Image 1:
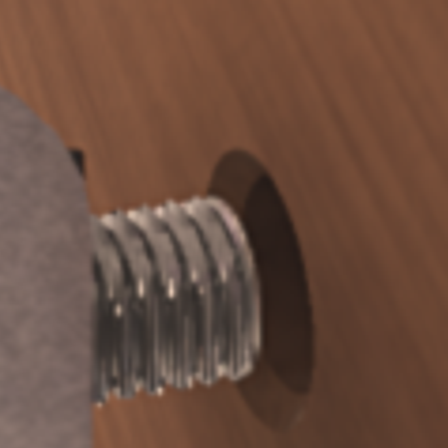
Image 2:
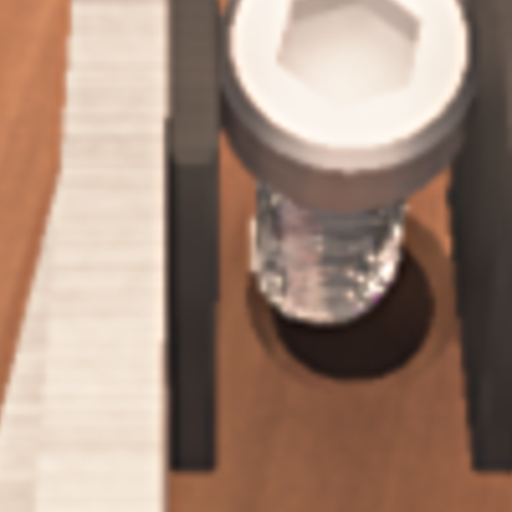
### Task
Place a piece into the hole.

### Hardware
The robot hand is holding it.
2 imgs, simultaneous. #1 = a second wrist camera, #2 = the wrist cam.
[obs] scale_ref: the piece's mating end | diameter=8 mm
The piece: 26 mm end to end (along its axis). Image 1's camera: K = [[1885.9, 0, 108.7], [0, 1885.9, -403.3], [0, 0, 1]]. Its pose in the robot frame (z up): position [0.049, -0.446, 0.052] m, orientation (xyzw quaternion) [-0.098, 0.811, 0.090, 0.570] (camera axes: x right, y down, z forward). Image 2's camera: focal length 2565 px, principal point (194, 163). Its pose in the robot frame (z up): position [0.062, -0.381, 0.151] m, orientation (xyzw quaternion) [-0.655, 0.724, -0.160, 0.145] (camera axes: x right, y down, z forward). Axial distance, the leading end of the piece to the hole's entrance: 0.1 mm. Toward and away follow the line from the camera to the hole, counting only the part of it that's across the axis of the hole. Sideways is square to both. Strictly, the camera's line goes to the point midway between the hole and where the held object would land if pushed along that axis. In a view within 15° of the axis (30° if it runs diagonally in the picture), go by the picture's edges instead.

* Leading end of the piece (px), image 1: (229, 285)
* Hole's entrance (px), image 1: (255, 287)
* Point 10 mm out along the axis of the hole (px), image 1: (37, 324)
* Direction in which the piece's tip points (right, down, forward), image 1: [0.94, -0.03, 0.33]
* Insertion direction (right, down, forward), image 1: [0.94, -0.03, 0.33]
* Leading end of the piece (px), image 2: (323, 259)
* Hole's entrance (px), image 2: (353, 295)
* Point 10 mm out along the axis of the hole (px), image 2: (364, 223)
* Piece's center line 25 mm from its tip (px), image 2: (348, 51)
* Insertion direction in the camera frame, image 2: [0.00, 0.42, 0.91]
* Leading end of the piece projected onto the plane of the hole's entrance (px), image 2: (323, 260)
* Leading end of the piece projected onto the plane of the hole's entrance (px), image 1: (232, 284)
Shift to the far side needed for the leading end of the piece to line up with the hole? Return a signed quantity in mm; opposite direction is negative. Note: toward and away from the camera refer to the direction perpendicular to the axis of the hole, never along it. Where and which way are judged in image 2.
-1.8
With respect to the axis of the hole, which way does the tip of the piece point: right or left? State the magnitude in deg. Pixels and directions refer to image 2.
0 degrees
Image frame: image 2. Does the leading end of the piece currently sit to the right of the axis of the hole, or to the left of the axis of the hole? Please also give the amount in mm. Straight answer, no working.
Left, 1.9 mm
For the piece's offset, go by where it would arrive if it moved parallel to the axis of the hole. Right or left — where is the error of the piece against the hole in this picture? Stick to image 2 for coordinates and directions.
Left
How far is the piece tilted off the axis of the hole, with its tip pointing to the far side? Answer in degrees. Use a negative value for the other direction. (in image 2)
0
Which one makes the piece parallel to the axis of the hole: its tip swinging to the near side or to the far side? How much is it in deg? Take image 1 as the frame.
0 degrees
